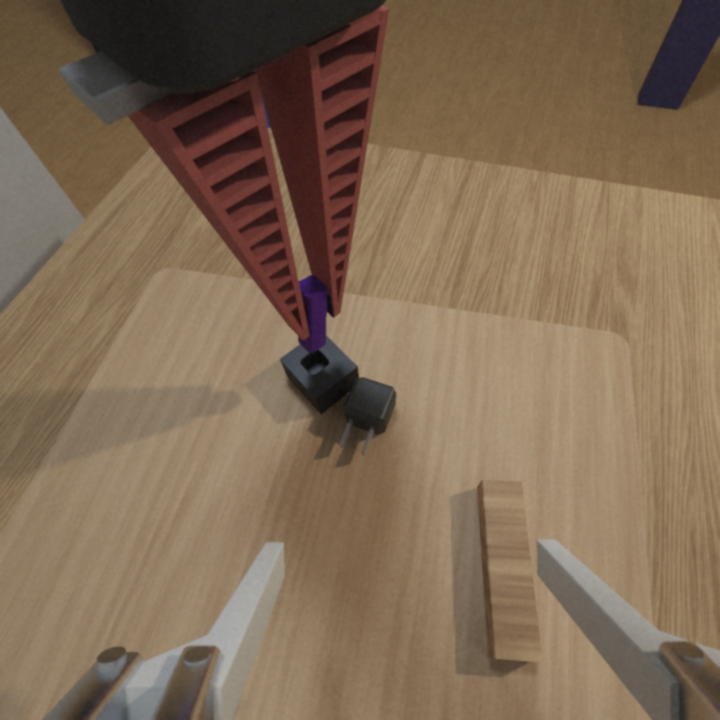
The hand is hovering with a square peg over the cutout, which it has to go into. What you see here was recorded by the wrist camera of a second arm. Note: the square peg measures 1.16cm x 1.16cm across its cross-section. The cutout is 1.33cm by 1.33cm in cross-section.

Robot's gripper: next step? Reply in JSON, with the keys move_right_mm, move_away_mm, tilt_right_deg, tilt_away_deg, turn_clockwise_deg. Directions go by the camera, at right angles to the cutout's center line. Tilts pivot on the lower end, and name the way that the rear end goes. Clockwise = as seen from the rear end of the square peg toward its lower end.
{"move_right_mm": -1.5, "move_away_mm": 3.5, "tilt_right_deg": -9, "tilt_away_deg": -4, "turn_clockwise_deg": 1}
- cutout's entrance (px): (314, 361)
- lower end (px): (312, 342)
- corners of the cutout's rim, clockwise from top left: (298, 361), (316, 348), (330, 362), (312, 376)
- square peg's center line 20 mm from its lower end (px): (311, 316)
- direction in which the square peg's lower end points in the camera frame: [-0.08, 0.59, 0.80]
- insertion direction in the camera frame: [0.05, 0.51, 0.86]
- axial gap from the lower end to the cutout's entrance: 25 mm
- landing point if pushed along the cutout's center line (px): (318, 366)
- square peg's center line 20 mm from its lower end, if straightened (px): (306, 320)
